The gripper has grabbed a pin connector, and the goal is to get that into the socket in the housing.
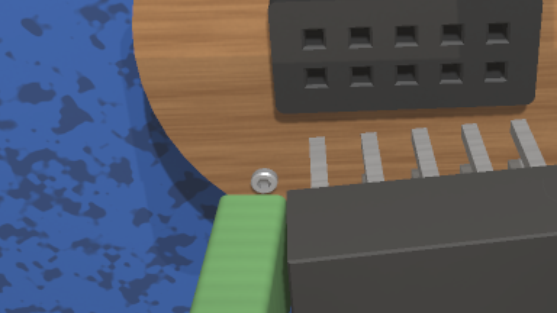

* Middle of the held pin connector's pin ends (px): (418, 154)
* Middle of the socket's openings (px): (406, 55)
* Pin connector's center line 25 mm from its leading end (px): (448, 278)
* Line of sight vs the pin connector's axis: 40°
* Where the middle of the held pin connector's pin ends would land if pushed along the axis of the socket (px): (411, 92)
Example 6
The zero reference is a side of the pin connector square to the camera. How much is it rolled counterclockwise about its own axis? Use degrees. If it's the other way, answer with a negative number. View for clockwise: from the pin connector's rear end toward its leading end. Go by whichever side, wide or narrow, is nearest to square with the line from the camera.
-11
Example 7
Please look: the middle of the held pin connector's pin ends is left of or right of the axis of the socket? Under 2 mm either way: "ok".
ok
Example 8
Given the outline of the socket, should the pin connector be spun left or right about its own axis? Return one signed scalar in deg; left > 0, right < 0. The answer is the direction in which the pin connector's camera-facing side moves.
0
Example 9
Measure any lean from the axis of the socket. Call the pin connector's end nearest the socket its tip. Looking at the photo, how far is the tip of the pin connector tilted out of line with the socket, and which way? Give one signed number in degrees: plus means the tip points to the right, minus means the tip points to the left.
-4°
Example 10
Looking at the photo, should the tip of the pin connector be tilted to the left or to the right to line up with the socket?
To the right.
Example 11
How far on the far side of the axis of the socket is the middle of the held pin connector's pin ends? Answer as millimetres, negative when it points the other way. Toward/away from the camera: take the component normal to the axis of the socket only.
8
